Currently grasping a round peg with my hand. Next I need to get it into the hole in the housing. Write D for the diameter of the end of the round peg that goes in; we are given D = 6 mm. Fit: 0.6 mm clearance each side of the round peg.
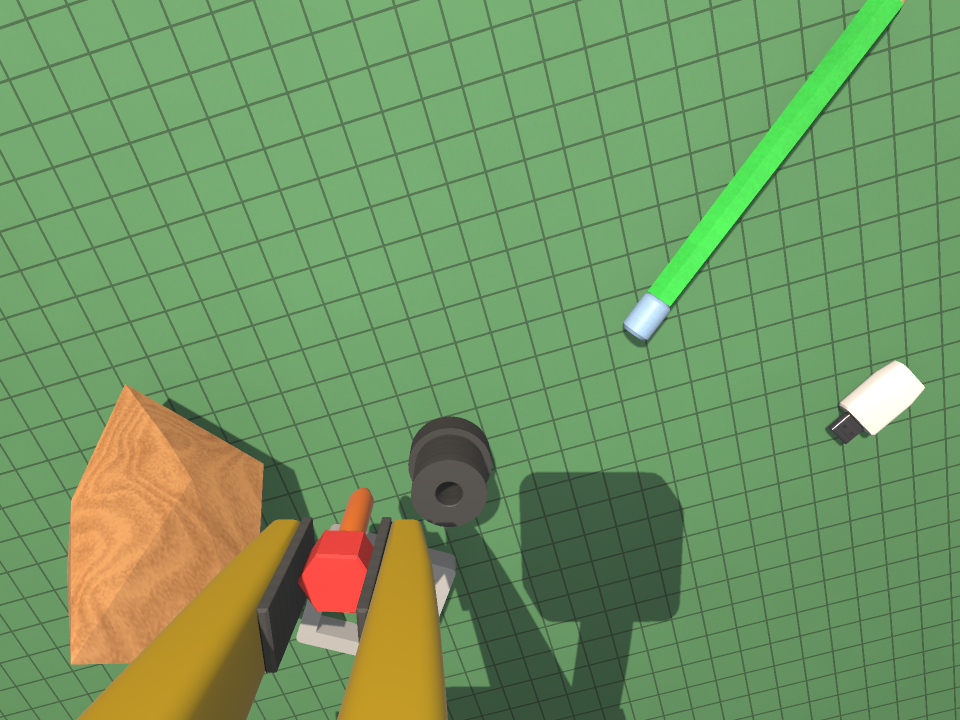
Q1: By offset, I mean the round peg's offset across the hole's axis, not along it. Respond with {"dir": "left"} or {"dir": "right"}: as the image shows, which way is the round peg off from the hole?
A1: {"dir": "left"}
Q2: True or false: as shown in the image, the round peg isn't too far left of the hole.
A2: False
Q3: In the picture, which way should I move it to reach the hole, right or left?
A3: right
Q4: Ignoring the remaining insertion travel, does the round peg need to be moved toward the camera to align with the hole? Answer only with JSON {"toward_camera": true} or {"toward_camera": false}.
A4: {"toward_camera": false}
